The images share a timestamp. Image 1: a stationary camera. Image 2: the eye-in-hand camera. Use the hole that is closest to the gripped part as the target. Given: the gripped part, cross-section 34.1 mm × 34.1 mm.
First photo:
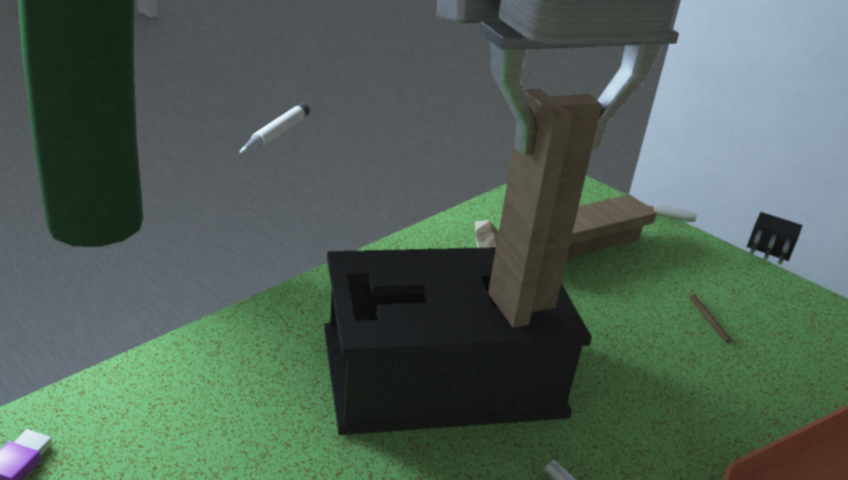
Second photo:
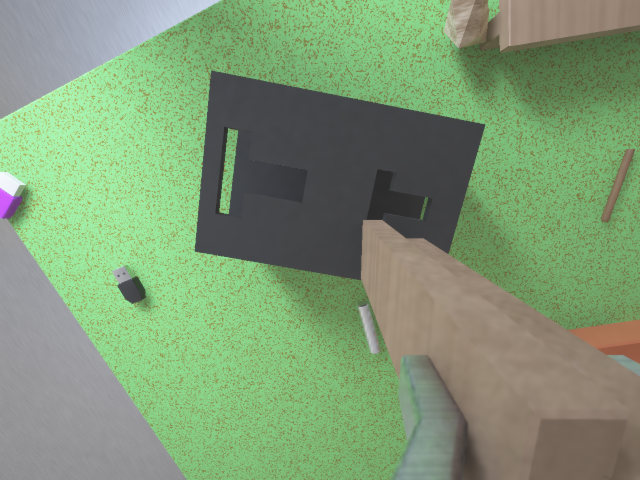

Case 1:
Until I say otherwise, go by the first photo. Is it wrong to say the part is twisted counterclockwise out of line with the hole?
No
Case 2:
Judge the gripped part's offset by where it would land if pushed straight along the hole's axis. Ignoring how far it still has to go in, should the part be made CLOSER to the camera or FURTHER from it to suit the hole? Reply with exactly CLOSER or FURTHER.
FURTHER
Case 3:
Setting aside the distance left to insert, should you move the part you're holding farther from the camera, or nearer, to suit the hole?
Farther
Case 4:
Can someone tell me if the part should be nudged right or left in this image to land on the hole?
It should be nudged left.
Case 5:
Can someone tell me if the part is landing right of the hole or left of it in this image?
It's landing right of it.
